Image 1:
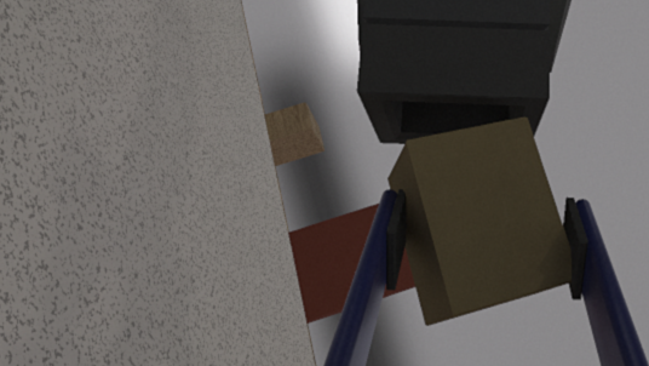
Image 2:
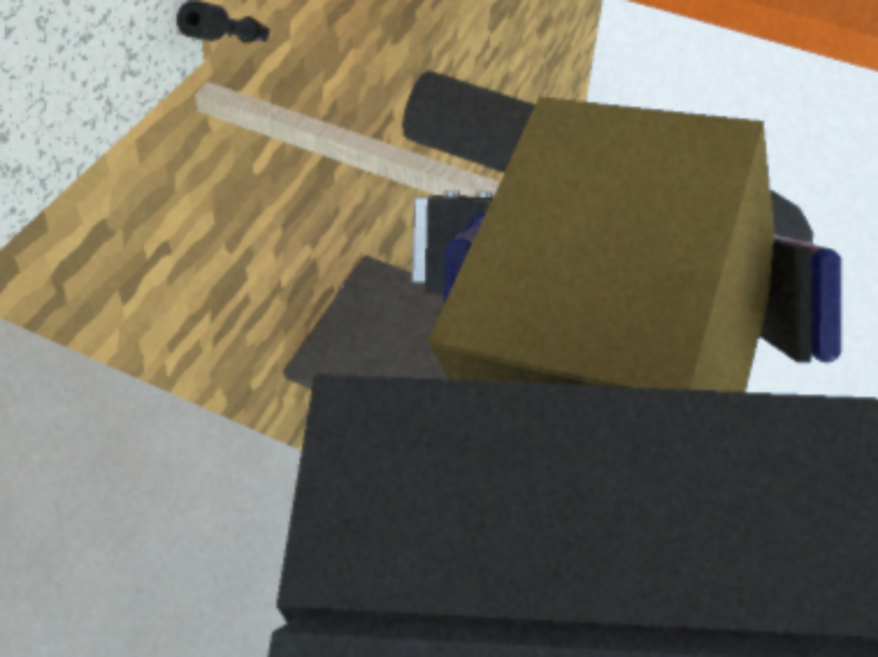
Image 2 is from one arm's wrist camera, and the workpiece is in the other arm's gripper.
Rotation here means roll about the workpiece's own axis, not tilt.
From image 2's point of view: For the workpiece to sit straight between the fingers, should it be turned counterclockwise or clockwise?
Clockwise

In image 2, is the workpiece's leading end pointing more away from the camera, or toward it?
Toward
